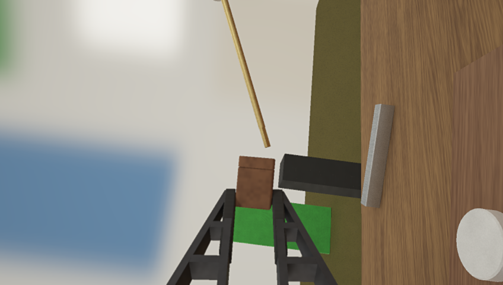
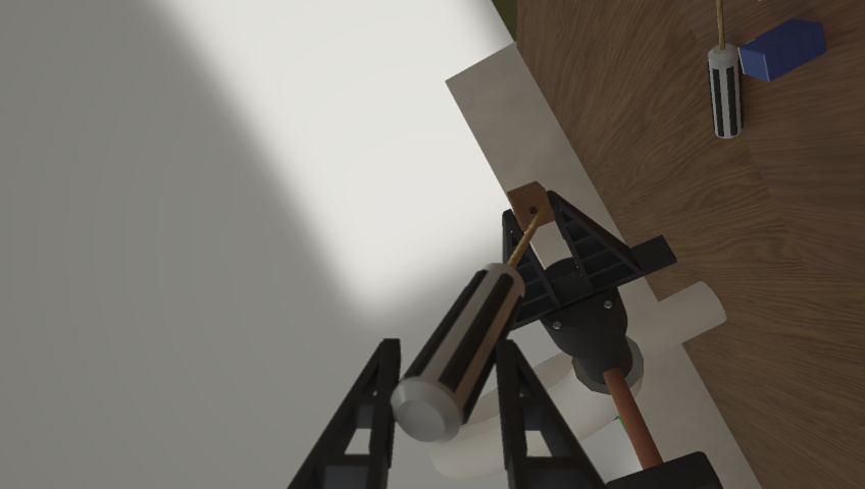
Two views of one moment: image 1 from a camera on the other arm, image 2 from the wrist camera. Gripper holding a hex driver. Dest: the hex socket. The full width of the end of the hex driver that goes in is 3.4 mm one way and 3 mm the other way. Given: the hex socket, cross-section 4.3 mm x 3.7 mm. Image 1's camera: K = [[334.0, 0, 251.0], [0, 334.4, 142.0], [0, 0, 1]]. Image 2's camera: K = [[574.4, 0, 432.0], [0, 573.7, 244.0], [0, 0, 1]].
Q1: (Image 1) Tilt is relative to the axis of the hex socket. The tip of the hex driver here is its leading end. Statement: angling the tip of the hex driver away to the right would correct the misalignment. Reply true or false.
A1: false

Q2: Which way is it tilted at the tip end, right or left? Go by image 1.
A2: right

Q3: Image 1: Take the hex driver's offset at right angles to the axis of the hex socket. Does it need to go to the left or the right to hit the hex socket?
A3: left

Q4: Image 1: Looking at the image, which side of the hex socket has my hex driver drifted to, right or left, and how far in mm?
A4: Right, 4.4 mm
